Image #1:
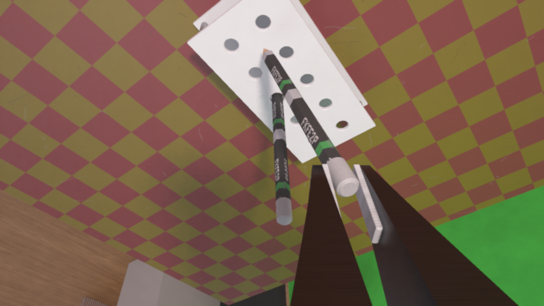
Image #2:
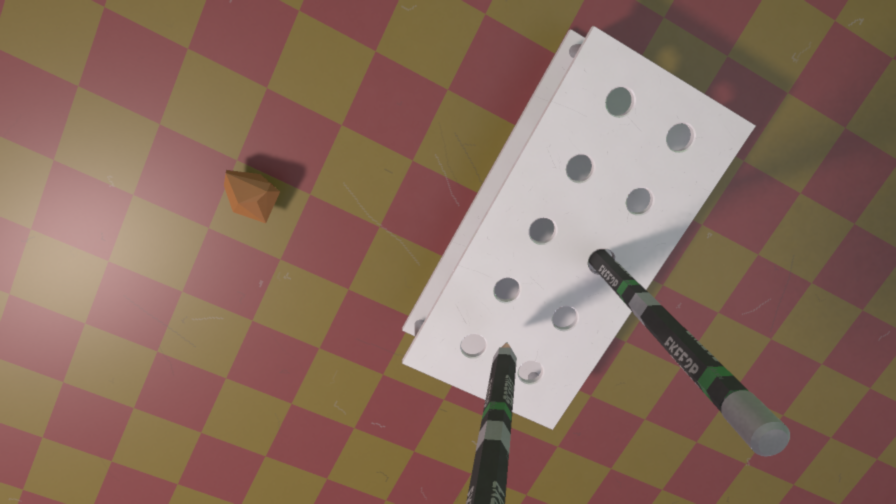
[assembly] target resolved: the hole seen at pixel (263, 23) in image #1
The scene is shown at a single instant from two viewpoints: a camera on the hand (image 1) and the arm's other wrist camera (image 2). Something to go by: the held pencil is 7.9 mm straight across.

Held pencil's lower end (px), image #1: (263, 48)
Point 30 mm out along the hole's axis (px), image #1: (263, 46)
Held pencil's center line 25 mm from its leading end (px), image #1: (272, 63)
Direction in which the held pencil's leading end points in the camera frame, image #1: [-0.22, -0.56, 0.80]
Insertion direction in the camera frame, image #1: [-0.02, -0.69, 0.73]
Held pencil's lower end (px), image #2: (507, 342)
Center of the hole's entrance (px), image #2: (473, 346)
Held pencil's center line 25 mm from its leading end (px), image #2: (503, 370)
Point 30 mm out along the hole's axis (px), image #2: (484, 388)
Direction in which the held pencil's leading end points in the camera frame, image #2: [0.14, -0.20, 0.97]
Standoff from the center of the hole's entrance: 8.8 mm
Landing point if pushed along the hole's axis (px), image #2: (503, 332)
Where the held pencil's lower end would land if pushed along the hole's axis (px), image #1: (263, 41)
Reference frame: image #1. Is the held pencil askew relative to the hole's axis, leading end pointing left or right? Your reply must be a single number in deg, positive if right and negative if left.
-11
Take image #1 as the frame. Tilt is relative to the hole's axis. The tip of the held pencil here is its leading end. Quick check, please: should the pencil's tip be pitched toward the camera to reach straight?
Yes
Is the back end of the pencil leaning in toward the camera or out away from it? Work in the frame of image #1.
toward
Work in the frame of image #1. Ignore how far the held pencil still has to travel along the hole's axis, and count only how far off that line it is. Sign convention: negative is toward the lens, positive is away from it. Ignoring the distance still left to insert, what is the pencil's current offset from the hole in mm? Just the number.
12.1
